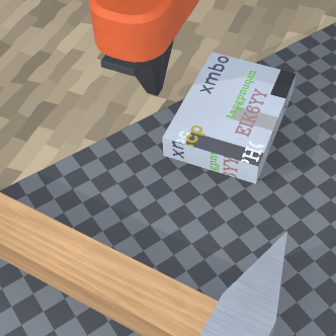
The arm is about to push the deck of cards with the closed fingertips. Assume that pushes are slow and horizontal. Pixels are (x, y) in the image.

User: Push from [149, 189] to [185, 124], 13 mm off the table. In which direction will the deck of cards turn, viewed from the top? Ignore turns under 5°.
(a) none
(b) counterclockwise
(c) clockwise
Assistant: c
